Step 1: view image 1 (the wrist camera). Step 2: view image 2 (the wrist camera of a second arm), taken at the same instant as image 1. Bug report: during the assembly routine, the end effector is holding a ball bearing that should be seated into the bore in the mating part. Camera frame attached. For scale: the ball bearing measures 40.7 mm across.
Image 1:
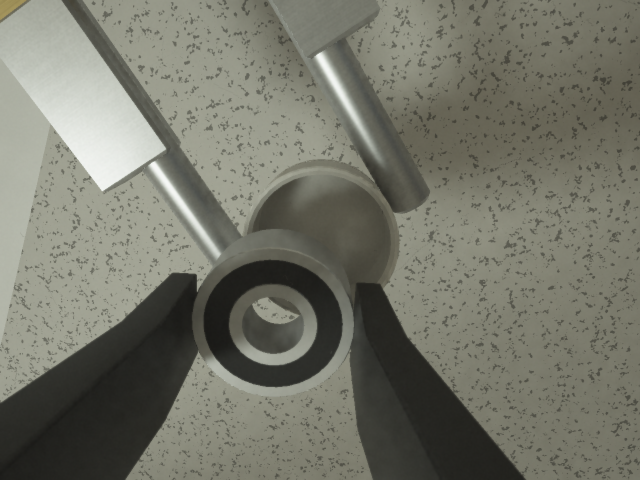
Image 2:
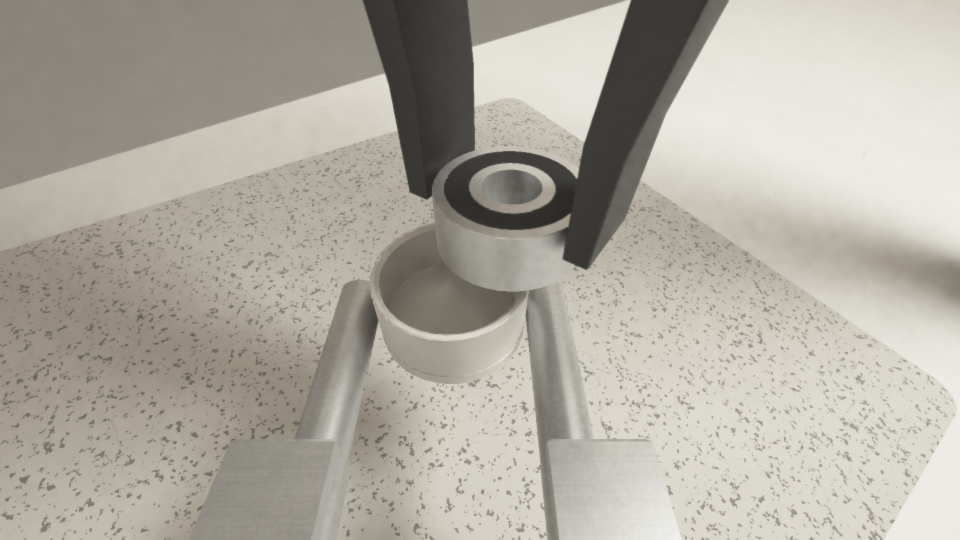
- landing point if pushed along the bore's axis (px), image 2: (507, 259)
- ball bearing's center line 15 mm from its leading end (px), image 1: (273, 321)
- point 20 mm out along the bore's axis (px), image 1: (319, 265)
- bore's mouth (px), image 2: (450, 272)
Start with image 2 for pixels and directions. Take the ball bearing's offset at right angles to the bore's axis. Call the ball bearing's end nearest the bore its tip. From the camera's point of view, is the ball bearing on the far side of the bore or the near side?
The far side
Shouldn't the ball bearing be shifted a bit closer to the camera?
Yes
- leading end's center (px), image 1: (278, 298)
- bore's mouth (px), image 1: (320, 245)
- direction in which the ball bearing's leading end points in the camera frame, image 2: [0.00, 0.70, 0.71]
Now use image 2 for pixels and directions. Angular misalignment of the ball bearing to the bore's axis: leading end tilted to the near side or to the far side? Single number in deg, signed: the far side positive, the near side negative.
-2
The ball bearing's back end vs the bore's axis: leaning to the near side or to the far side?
far side
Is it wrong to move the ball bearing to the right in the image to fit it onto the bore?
Yes
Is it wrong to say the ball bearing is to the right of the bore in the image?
No
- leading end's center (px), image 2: (508, 237)
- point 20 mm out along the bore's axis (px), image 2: (446, 220)
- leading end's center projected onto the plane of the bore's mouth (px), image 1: (281, 287)
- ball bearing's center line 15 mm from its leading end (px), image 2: (511, 193)
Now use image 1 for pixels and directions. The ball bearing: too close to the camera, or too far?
Too far
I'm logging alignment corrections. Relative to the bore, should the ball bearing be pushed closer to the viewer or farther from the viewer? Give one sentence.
It should be pushed closer to the viewer.
